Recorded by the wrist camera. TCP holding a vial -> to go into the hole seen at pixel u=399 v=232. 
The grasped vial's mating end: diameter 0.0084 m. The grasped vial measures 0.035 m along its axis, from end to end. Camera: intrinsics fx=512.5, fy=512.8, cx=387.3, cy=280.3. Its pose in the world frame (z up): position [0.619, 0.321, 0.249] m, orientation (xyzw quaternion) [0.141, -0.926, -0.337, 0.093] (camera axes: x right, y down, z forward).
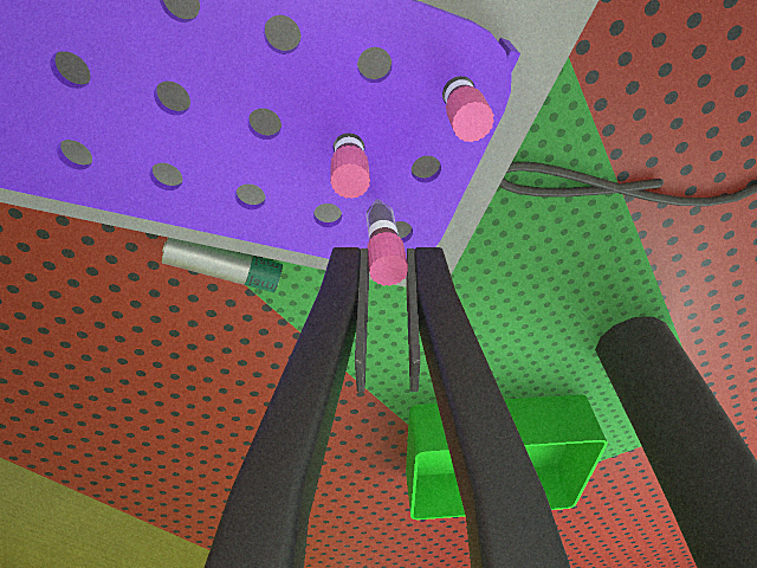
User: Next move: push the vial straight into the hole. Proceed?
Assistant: Not yet. Shift the vial 5.6 mm to the right and 14.1 mm further from the camera. Then slide it straight in.
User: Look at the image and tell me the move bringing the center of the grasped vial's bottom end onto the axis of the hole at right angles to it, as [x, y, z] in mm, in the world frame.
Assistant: [-11.1, 10.3, 0.0]
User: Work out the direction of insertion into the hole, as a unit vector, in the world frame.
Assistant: [0.00, 0.00, -1.00]
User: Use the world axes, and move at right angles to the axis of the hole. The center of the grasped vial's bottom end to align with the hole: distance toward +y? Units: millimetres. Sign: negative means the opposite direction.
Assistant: +10.3
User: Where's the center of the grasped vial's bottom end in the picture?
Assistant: [377, 201]
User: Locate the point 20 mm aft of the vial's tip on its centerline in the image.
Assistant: [383, 238]
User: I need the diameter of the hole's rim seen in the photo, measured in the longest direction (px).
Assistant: 28
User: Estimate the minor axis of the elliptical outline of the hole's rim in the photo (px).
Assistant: 22
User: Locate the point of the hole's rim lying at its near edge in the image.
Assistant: [397, 221]
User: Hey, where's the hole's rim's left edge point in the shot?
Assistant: [385, 234]
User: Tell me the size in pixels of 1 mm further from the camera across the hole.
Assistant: 2.4
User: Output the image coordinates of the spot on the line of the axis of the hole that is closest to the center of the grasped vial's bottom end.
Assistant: [399, 235]
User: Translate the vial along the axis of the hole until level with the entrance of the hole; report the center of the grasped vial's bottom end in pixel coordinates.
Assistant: [377, 199]
